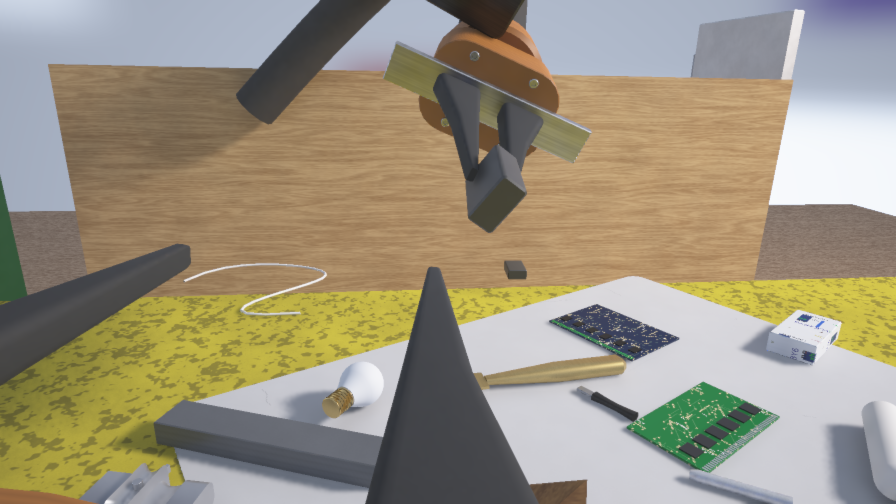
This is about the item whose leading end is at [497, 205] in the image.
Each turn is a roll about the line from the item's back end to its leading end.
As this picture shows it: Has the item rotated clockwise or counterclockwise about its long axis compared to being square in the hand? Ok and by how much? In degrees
clockwise, 14 degrees
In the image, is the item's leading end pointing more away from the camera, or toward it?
toward
